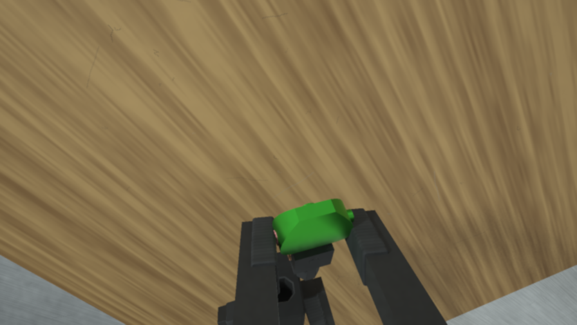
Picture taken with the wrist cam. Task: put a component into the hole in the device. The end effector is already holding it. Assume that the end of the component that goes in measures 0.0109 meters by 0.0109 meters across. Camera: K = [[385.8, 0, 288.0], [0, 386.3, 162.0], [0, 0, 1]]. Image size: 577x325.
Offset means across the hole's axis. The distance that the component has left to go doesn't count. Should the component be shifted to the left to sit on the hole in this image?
Yes
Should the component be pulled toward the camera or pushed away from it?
pulled
